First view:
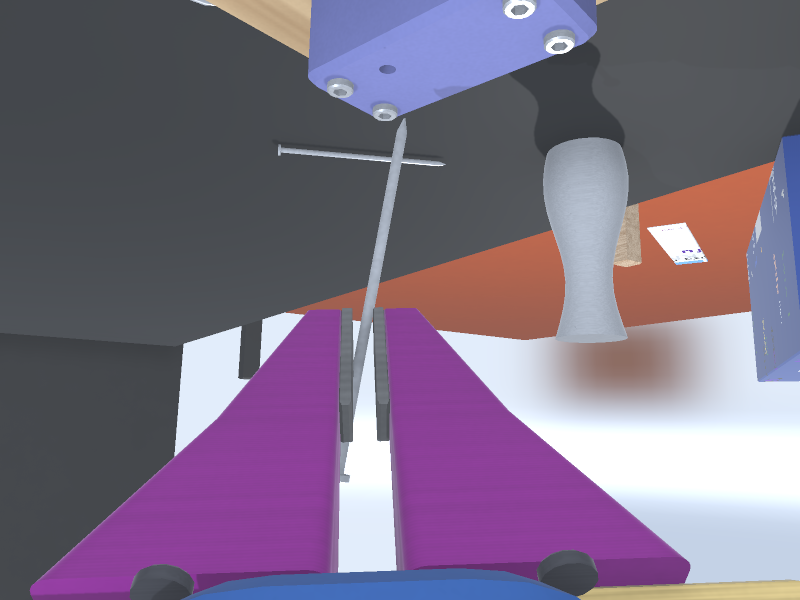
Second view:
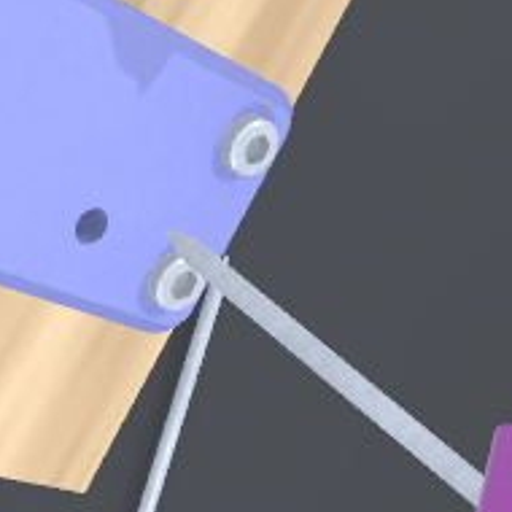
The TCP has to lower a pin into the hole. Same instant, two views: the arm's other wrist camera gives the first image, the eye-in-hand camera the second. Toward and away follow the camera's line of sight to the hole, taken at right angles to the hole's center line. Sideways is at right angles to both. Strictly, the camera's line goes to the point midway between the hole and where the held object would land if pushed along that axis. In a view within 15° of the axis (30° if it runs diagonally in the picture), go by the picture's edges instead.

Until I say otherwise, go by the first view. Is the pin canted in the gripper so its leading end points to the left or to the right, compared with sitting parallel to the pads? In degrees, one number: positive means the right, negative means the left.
12
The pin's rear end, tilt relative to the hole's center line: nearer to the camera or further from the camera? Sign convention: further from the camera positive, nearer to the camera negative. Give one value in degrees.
0
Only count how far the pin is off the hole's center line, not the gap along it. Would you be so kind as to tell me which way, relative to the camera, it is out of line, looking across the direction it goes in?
Away from the camera
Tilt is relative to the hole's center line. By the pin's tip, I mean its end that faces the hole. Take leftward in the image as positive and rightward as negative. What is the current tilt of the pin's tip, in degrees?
-9°
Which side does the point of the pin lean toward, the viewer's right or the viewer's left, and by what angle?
The viewer's right, 9°
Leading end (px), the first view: (404, 118)
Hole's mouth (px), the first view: (387, 69)
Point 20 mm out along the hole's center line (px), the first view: (385, 171)
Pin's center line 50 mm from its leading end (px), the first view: (354, 387)
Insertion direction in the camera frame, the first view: [0.02, -0.98, 0.19]
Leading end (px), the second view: (165, 230)
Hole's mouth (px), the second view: (91, 226)
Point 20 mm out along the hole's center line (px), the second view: (251, 335)
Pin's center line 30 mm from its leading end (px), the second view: (443, 461)
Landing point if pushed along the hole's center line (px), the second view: (97, 184)
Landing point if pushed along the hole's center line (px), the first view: (405, 73)
